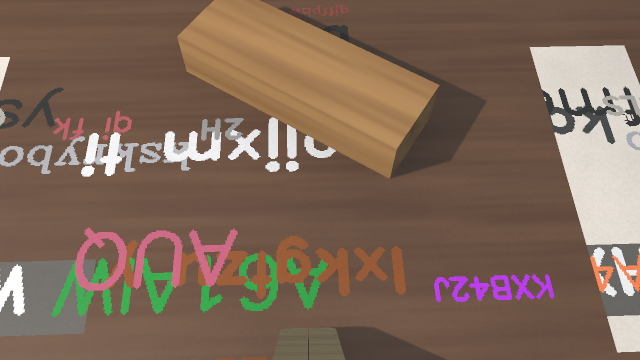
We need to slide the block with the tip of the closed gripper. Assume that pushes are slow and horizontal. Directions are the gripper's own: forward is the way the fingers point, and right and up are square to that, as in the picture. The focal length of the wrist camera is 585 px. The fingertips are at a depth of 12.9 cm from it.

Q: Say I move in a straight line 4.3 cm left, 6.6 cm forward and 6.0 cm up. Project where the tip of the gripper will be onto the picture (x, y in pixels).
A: (159, 40)

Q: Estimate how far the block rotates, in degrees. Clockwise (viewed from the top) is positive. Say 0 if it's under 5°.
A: 0

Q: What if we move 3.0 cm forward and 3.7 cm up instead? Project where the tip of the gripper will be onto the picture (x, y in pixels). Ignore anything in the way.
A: (306, 142)

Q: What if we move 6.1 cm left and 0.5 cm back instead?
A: (16, 358)
